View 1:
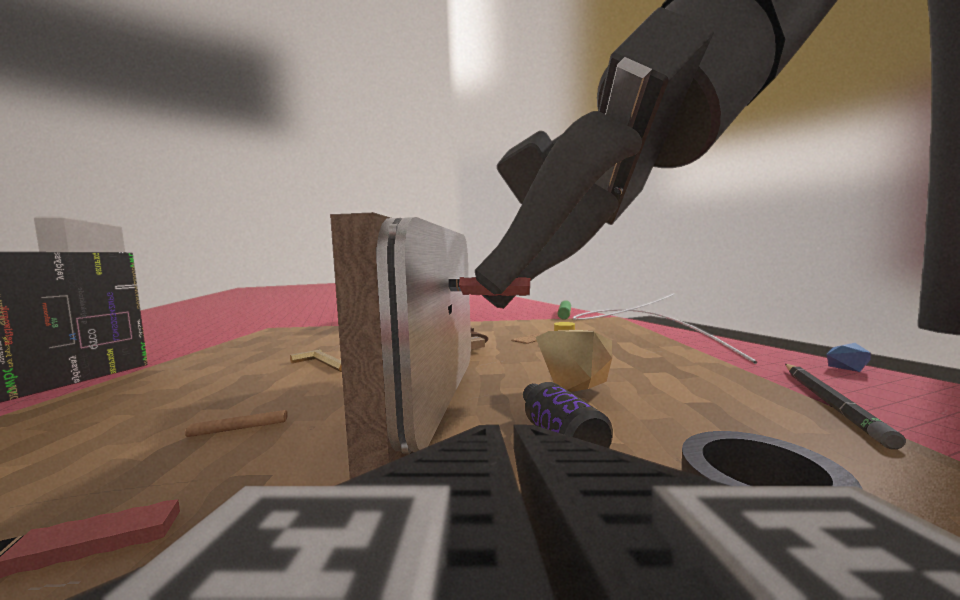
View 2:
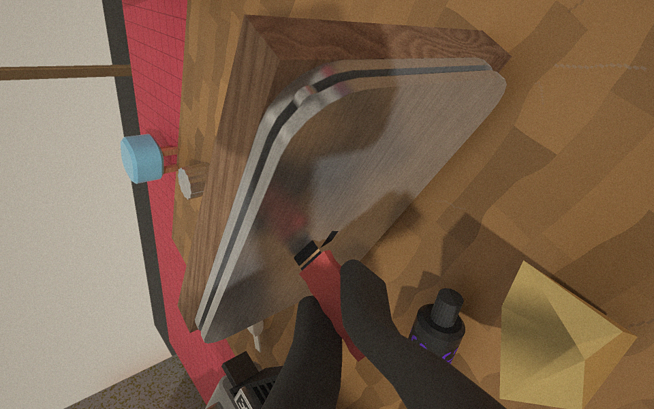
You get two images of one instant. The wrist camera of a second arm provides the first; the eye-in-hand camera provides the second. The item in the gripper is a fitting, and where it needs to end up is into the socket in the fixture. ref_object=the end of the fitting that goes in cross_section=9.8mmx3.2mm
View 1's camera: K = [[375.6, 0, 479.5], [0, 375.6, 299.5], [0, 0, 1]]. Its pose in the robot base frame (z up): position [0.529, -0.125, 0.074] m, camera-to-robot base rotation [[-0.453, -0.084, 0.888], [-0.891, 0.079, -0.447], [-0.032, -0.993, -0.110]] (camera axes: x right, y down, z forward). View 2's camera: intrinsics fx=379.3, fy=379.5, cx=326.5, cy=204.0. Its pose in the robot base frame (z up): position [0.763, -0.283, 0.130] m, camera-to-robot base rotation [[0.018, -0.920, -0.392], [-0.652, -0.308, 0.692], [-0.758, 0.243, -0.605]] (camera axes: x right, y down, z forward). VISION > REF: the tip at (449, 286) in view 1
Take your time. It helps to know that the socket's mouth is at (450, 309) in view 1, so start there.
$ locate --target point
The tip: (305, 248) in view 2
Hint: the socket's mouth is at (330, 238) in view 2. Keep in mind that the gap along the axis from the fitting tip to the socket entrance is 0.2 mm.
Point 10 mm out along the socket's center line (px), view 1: (470, 309)
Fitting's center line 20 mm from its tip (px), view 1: (490, 286)
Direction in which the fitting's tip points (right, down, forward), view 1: [-0.99, -0.02, 0.11]
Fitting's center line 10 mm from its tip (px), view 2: (321, 272)
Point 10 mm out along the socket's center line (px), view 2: (345, 260)
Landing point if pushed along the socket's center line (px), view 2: (304, 247)
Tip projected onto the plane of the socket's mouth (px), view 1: (449, 286)

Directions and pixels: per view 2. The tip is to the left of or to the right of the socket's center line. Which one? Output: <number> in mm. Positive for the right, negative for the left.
-9.3

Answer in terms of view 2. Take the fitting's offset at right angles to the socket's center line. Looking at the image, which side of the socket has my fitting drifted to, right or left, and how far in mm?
Left, 9.3 mm

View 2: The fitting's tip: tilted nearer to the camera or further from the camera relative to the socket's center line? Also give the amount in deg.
1° nearer

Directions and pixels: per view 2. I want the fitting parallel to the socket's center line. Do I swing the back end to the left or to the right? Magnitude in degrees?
2° left

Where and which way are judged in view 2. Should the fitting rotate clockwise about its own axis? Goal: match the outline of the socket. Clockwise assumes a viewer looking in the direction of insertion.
No

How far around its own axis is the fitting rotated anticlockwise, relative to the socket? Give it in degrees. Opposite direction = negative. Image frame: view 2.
-28

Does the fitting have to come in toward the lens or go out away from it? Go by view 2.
out

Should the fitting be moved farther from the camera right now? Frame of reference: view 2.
Yes

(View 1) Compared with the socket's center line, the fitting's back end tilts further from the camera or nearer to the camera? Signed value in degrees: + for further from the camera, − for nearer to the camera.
0
